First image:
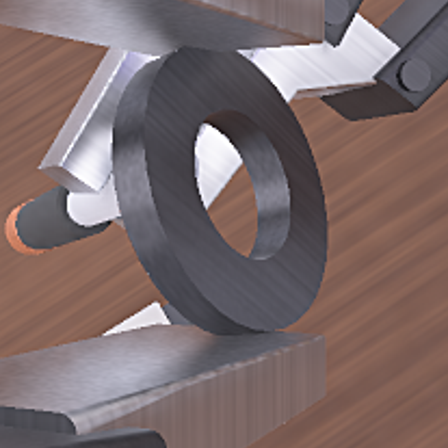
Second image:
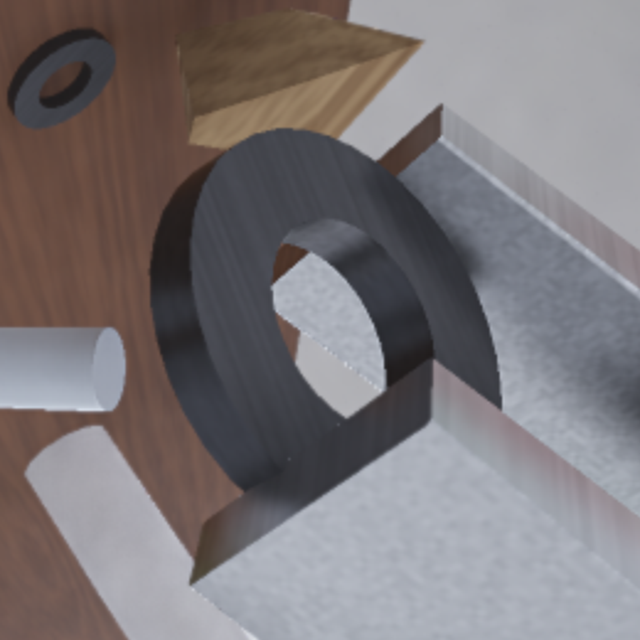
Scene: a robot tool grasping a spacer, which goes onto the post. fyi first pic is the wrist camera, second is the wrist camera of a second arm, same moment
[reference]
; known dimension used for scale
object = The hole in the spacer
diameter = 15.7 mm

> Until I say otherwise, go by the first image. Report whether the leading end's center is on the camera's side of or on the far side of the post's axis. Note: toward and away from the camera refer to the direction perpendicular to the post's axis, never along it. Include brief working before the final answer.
The first image: leading end at [211, 194], post at [173, 167]
The second image: leading end at [308, 342], post at [109, 369]
Let g be the gap along the axis, d the offset away from the first image's camera, and s the offset downward in the first image
s ≈ 4.2 mm
In the first image it looks 2.5 mm out along the axis: 0.35 g + 0.94 d - 0.05 s = 2.5
In the second image it looks 14.1 mm out along the axis: 0.93 g - 0.31 d + 0.22 s = 14.1
Solving: g = 13.5 mm, d = -2.1 mm
So: camera's side

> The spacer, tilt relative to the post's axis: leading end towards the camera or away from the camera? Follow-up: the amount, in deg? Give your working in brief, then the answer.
Leading end at [211, 194]
10 mm back along its center line: [291, 168]
If it were straight, that would be at [249, 182]
The difference has a component of 51.3 px away from the camera
At about 9.47 px/mm, that's 51.3 / 9.47 = 5.4 mm
Its rear end leans asin(5.4 / 10) = 33° that way, so its leading end points towards the camera
So: towards, 33°

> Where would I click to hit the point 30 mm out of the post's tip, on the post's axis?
[280, 121]

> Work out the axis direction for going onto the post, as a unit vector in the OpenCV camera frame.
[-0.37, 0.11, 0.92]

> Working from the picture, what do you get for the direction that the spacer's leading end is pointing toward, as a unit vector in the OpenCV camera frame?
[-0.79, 0.25, 0.56]

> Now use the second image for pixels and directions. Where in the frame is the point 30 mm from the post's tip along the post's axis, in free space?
[564, 377]

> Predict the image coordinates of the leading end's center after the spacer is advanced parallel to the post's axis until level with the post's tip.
[130, 341]

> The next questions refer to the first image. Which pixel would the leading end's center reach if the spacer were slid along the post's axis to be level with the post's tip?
[170, 208]

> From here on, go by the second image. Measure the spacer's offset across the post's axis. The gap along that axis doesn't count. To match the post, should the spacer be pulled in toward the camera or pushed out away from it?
Pulled in

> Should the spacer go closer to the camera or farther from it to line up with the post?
Closer
